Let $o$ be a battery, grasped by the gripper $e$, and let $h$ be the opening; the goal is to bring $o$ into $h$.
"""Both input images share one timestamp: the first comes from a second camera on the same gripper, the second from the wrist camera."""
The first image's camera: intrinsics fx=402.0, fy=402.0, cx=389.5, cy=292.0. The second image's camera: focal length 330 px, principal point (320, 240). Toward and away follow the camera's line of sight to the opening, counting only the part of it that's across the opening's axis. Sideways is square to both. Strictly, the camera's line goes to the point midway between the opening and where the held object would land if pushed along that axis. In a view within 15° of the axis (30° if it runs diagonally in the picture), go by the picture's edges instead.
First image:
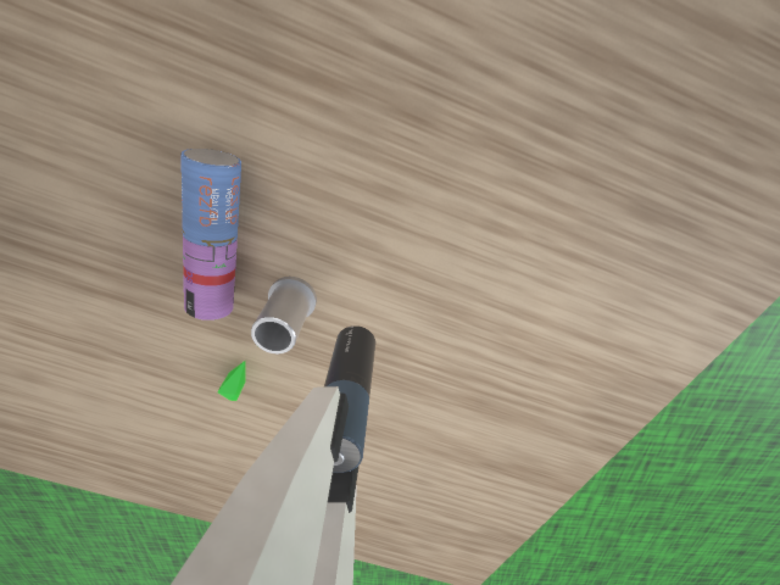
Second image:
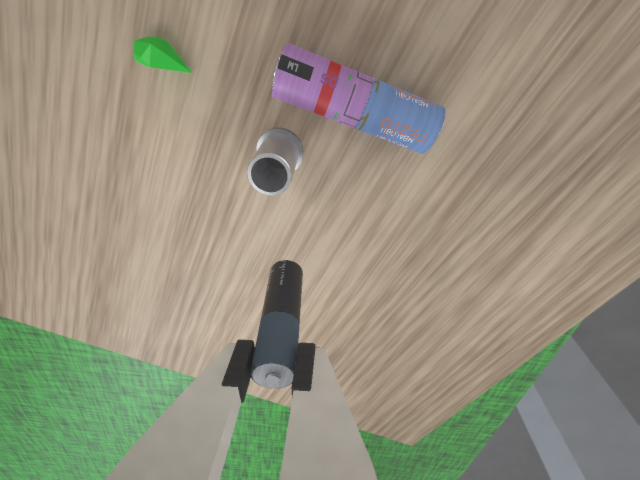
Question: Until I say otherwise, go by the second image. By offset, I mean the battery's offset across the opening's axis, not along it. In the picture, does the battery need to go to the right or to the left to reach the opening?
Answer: It needs to go to the left.

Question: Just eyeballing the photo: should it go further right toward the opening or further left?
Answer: It should go further left.

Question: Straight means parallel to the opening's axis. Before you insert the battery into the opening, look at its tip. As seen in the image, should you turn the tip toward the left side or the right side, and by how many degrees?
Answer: The right side, 2.8 degrees

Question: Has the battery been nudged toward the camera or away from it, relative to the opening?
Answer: Away from it

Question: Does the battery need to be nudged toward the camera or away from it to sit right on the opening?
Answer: Toward it
